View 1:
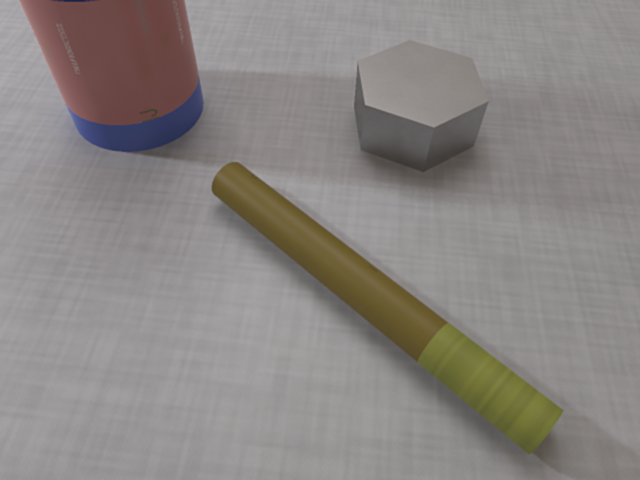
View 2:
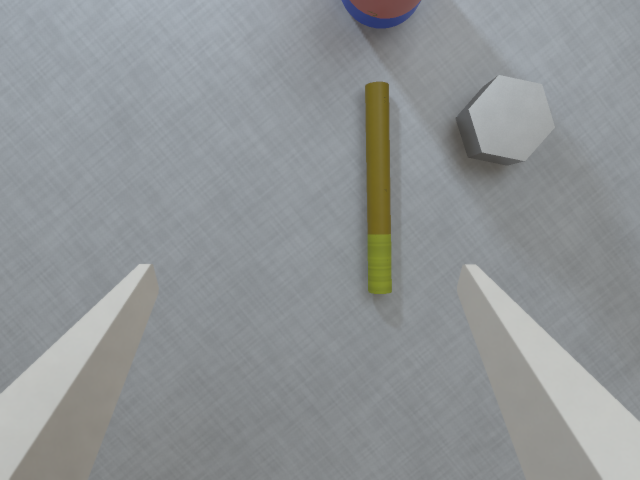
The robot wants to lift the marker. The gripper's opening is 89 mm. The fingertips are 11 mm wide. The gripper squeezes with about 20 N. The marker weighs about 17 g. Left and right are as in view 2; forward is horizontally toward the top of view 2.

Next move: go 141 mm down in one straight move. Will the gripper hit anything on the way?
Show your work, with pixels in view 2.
Path of the gripper's tip: (309, 276) to (309, 243)
Height above the table: 173 mm to 32 mm
Nothing is in the way.
Answer: No
